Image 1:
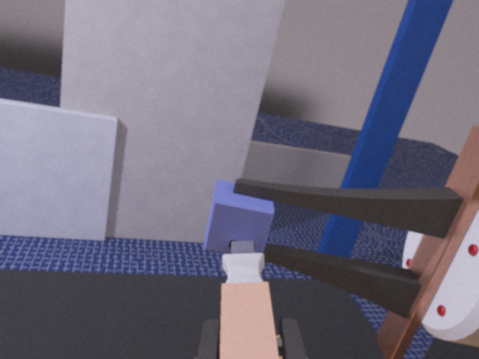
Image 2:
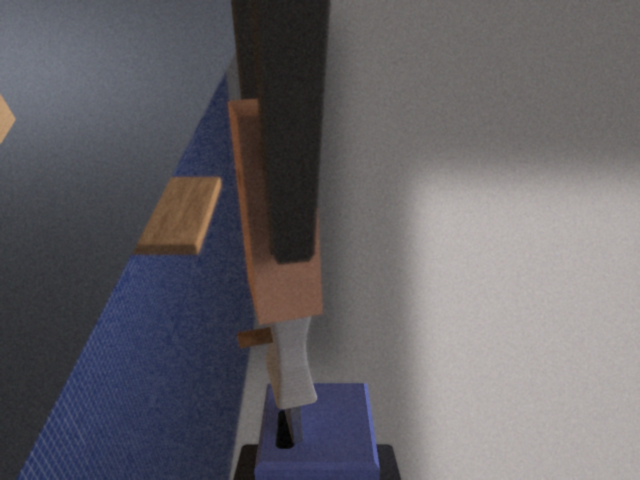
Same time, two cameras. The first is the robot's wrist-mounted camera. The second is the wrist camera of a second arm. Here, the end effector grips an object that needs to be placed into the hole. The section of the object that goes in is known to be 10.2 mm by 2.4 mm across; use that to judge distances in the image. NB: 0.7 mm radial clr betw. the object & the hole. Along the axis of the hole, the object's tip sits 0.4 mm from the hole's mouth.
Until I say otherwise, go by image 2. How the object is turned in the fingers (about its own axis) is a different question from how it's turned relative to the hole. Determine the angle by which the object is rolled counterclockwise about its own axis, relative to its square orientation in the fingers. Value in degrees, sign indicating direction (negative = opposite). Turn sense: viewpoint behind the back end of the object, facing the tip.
0
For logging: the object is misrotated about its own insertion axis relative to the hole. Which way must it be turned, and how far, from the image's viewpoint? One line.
clockwise 14 degrees
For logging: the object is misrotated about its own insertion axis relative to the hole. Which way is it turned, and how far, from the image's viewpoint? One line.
counterclockwise 14 degrees
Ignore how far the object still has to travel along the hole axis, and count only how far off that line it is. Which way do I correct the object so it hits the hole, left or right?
left
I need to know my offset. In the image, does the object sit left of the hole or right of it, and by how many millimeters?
Right of it, 2 mm
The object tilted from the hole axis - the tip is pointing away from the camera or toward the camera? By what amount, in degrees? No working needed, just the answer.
2° away
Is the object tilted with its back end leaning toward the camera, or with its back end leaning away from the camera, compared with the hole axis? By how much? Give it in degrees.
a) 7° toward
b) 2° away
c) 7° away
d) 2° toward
d
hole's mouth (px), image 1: (241, 245)
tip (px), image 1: (242, 243)
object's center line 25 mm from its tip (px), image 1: (244, 279)
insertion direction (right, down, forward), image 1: [0.02, -0.37, 0.93]
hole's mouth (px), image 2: (286, 428)
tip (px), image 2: (293, 426)
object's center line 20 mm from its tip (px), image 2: (287, 353)
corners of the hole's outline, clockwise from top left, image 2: (279, 410), (295, 410), (293, 447), (275, 447)
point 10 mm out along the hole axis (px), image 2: (285, 391)
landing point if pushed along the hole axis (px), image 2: (293, 427)
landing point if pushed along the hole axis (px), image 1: (242, 242)
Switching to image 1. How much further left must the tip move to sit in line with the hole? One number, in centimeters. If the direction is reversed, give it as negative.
0.0
